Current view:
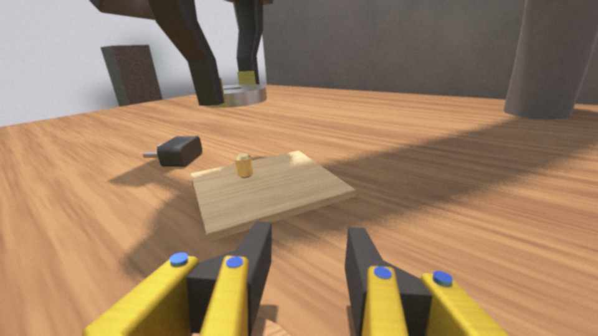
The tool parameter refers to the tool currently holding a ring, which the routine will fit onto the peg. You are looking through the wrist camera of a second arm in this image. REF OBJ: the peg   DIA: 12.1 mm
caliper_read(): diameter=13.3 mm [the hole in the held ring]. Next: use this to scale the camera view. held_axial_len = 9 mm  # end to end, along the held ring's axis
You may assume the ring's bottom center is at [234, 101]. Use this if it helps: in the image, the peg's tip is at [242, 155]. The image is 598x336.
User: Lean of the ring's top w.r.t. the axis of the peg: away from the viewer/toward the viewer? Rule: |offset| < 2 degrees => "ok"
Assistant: ok
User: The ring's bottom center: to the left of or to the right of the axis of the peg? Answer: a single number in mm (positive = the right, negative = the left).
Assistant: -0.4
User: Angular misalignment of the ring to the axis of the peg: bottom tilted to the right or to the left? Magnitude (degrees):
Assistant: 0 degrees
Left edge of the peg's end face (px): [237, 155]
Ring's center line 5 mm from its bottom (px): [233, 94]
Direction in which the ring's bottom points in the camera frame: [0.05, 0.91, 0.41]
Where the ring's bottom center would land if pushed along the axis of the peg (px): [242, 155]
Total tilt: 0 degrees
